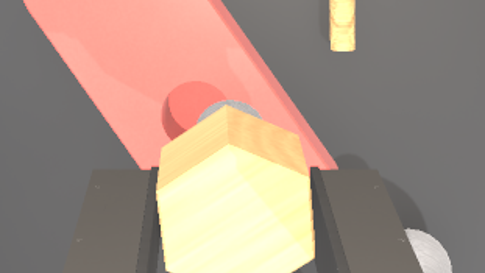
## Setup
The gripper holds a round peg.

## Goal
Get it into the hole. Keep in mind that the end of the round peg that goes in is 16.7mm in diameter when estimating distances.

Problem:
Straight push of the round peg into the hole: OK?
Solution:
Not yet. Swing the round peg's rear end 7° to the left and 7° toward the viewer, pivoting on its tip. Move the round peg 9 mm to the left. Then push it straight in.
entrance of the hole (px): [196, 116]
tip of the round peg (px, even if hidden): [230, 129]
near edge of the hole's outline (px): [205, 82]
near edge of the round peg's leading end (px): [237, 105]
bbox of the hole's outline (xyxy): [161, 81, 231, 151]
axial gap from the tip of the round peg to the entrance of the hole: 3 mm
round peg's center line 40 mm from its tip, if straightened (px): [219, 188]
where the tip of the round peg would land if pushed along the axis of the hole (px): [230, 125]
